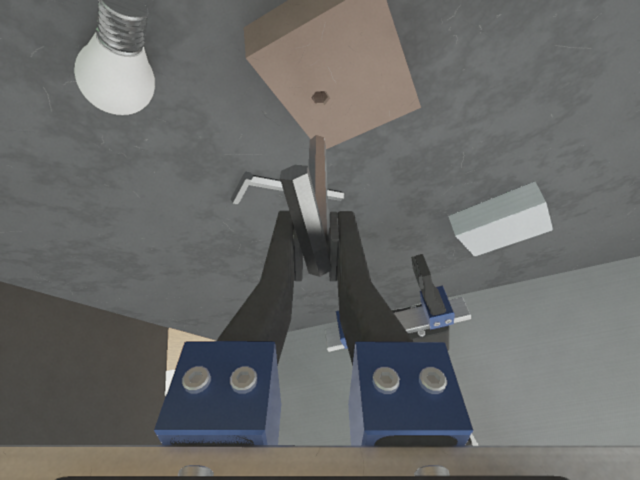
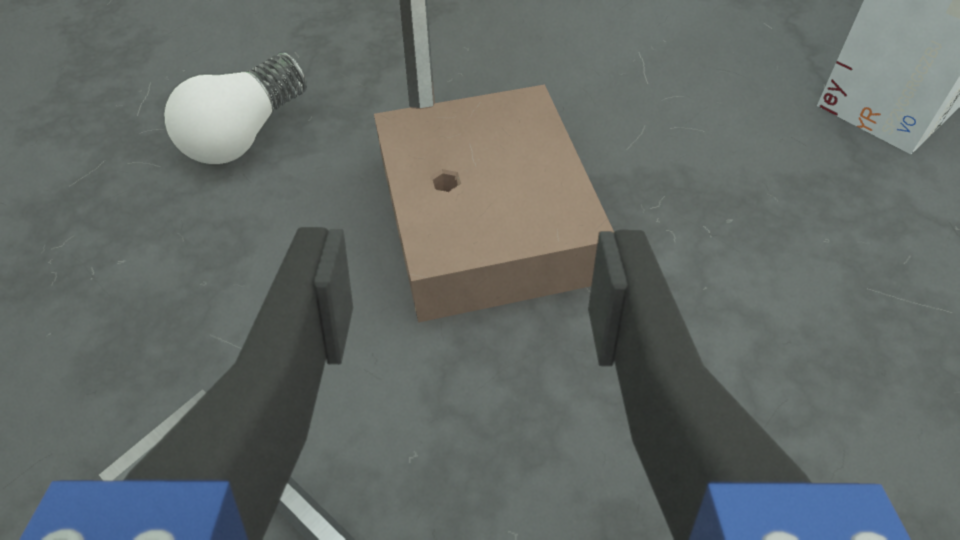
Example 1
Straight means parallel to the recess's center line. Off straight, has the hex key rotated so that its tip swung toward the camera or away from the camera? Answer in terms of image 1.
Away from the camera

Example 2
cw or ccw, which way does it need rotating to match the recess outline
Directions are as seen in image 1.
ccw

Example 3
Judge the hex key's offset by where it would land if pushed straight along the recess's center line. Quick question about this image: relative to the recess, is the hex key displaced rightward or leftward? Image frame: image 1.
It's displaced leftward.

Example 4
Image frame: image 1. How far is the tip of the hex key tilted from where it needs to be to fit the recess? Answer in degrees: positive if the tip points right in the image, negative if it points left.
+4°

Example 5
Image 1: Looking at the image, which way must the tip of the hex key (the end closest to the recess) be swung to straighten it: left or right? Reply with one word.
left

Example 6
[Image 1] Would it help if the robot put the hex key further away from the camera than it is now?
Yes
